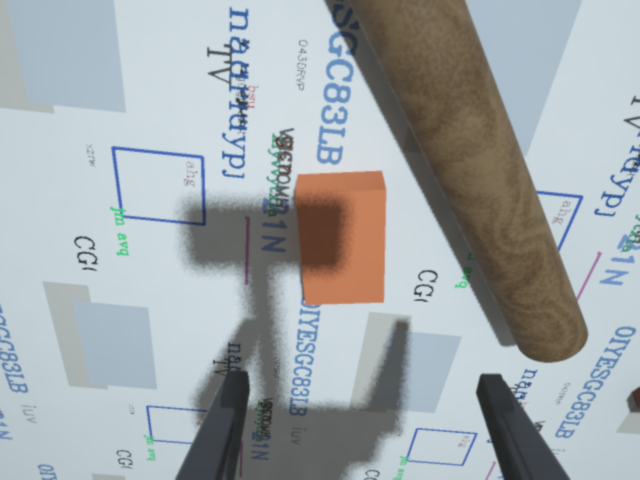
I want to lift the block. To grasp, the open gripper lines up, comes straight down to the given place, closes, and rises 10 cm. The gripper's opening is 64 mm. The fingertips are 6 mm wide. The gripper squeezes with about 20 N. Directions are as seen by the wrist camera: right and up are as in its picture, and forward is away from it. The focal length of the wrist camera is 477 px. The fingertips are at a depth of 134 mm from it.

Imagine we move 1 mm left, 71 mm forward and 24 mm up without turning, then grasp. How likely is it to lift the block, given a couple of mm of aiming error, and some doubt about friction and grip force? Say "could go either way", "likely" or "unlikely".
likely

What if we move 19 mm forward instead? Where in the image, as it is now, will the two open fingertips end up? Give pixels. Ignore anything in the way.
[258, 362] and [457, 364]

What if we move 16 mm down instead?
[249, 435] and [477, 438]
